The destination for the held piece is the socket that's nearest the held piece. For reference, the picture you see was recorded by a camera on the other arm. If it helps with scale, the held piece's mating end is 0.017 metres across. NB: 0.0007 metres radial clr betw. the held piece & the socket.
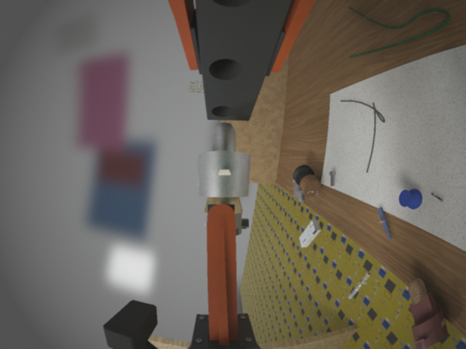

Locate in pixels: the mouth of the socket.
(223, 111)

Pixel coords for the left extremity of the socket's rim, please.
(211, 111)

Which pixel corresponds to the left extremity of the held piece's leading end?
(216, 124)

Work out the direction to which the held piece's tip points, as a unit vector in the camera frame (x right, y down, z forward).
[0.00, -1.00, 0.08]

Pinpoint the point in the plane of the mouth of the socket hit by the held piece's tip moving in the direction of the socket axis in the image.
(224, 110)

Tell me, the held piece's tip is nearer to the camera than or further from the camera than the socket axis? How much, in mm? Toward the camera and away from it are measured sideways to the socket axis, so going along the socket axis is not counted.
2 mm nearer

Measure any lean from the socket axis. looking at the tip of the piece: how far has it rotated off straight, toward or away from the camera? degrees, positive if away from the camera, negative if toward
-5°
